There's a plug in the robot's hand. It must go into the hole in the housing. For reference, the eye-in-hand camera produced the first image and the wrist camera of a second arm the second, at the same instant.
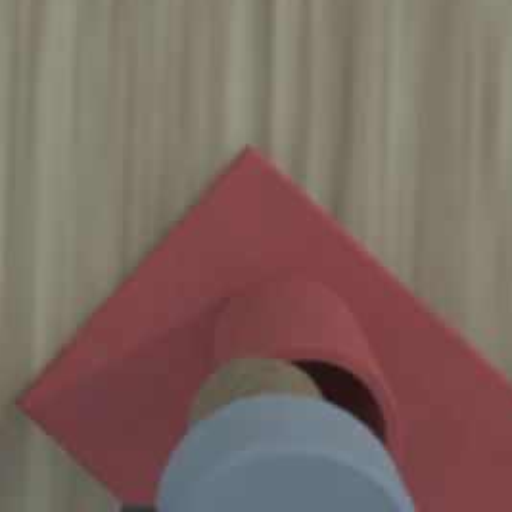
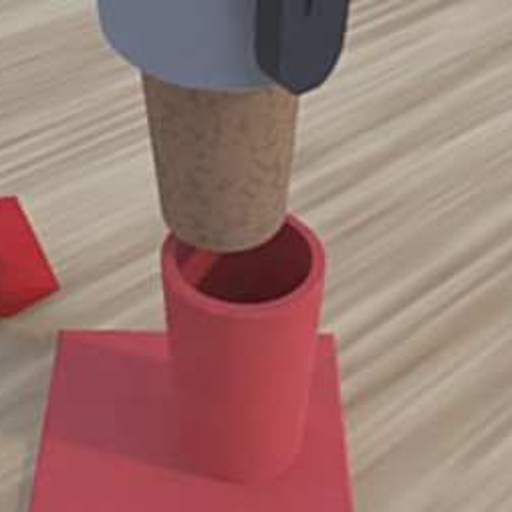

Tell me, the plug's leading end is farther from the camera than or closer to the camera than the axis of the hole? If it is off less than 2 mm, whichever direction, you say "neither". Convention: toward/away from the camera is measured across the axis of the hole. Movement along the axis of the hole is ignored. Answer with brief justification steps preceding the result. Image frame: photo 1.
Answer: Photo 1: tip at (258, 426), hole at (310, 436)
Photo 2: tip at (223, 206), hole at (244, 255)
Let g be the gap along the axis, d the offset away from photo 1's camera, and s the offset to the right in photo 1
s ≈ -6.4 mm
In photo 1 it looks -2.7 mm out along the axis: 0.33 g + 0.94 d + 0.05 s = -2.7
In photo 2 it looks 6.7 mm out along the axis: 0.76 g - 0.53 d - 0.37 s = 6.7
Solving: g = 3.2 mm, d = -3.6 mm
=> Closer
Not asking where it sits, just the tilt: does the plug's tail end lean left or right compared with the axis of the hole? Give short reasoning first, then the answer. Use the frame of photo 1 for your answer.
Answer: Tip at (258, 426)
20 mm back along its center line: (273, 491)
If it were straight, that would be at (266, 483)
The difference has a component of 5.2 px right
At about 8.64 px/mm, that's 5.2 / 8.64 = 0.6 mm
Its tail end leans asin(0.6 / 20) = 2° that way, so its tip points left
=> Right
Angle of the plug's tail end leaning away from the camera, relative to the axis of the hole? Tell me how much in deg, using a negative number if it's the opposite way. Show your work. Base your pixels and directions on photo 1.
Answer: Tip at (258, 426)
20 mm back along its center line: (273, 491)
If it were straight, that would be at (266, 483)
The difference has a component of 9.0 px farther from the camera
At about 8.77 px/mm, that's 9.0 / 8.77 = 1.0 mm
Its tail end leans asin(1.0 / 20) = 3° that way, so its tip points closer to the camera
=> 3
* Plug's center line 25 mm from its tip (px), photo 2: (221, 34)
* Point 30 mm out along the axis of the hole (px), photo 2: (249, 41)
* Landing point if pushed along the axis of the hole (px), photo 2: (223, 224)
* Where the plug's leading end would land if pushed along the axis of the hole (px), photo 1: (257, 418)
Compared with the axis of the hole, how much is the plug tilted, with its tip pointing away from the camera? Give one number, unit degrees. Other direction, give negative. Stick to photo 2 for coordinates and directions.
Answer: 3
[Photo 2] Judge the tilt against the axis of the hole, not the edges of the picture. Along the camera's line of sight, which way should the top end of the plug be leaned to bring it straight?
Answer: Away from the camera
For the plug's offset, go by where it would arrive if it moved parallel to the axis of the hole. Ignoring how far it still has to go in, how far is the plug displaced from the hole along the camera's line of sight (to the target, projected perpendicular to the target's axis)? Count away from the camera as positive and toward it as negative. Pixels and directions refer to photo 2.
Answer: +6.7 mm
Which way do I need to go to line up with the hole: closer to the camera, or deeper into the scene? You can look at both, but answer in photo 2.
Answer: Closer to the camera.
